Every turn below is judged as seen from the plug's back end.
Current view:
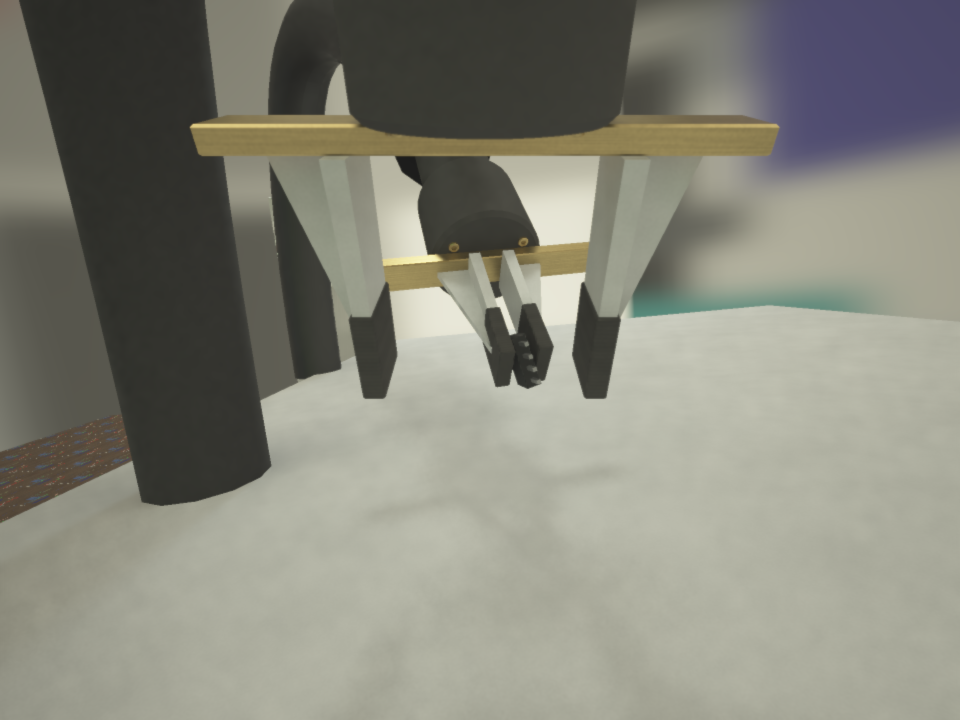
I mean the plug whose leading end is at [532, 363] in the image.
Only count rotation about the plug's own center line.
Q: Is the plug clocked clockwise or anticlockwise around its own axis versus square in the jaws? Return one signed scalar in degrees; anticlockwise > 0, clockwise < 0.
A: -13
